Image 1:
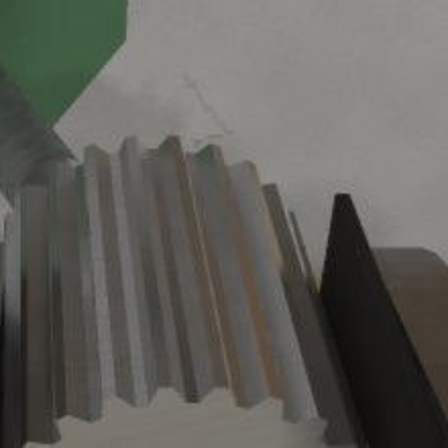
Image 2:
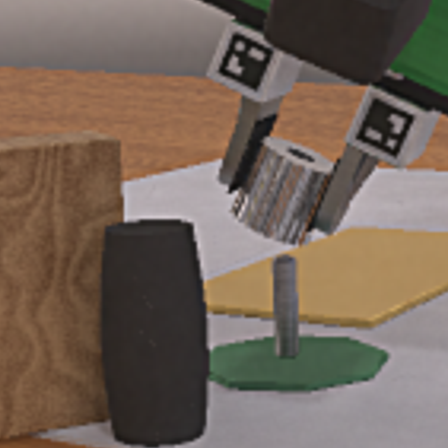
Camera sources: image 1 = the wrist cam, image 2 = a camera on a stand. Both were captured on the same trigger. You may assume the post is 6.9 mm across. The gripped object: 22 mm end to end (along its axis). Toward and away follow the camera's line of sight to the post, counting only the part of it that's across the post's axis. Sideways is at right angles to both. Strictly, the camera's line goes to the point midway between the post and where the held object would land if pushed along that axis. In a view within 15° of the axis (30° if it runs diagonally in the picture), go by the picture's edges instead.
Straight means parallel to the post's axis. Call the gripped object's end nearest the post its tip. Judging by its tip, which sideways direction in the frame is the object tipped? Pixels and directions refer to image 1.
Right
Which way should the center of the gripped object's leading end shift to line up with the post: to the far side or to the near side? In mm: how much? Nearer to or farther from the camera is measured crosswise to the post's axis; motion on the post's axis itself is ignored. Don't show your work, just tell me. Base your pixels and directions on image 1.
near side, 2.3 mm
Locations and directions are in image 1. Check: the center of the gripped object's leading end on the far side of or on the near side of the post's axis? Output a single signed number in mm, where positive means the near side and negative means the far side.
-2.3
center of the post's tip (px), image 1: (55, 198)
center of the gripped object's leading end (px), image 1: (147, 254)
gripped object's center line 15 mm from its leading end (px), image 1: (170, 419)
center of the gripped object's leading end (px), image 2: (269, 226)
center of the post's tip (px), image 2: (284, 256)
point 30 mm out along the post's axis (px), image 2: (280, 149)
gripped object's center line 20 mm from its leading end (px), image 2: (297, 162)
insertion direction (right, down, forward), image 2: [0.04, 0.98, 0.18]
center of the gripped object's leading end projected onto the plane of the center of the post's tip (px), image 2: (271, 256)
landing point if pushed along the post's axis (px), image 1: (96, 189)
